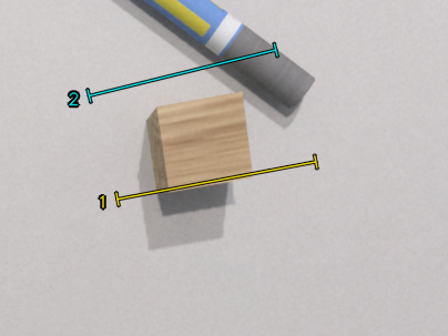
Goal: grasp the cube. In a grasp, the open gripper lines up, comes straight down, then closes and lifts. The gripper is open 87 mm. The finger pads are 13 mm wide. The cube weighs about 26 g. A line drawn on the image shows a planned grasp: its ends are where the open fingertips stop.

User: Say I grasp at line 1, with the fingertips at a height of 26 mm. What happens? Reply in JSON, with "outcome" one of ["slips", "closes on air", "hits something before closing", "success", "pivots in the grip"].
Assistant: {"outcome": "success"}
